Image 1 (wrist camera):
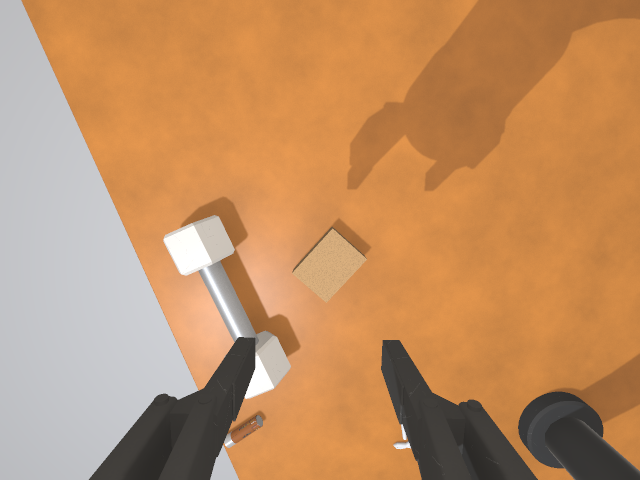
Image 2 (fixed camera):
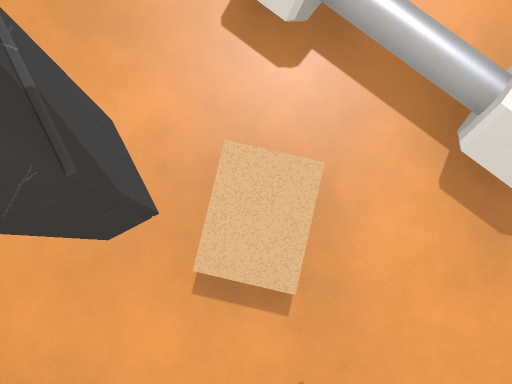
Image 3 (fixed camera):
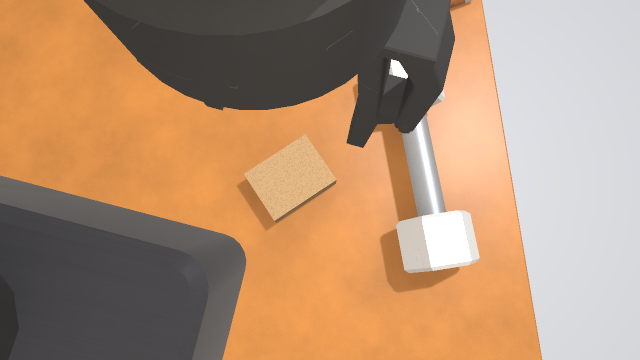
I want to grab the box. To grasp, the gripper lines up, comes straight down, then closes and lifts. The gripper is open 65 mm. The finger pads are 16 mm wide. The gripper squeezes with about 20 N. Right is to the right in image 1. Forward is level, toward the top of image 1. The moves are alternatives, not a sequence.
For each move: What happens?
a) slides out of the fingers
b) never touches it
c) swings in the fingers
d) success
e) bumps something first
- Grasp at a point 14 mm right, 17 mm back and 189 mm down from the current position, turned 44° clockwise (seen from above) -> e
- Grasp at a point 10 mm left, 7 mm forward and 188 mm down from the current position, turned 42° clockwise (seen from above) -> e
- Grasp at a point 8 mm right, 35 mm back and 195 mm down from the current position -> a
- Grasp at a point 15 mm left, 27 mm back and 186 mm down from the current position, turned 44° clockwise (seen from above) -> a
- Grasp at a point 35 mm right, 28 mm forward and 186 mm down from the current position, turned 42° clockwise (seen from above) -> d
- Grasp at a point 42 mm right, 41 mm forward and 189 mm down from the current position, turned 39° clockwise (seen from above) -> b
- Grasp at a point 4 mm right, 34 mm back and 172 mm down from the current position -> b
